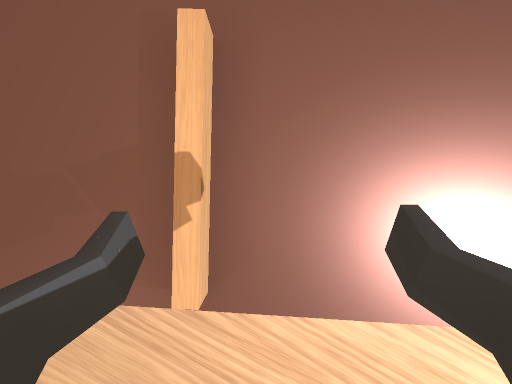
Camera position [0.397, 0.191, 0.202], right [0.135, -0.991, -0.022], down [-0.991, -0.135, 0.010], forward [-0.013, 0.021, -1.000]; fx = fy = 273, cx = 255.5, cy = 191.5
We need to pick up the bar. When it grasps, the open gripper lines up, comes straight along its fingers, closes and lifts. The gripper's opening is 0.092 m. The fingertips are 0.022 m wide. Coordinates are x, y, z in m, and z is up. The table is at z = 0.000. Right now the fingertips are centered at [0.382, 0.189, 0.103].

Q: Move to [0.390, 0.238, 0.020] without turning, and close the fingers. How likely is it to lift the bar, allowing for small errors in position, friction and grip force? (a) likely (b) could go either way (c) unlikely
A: a
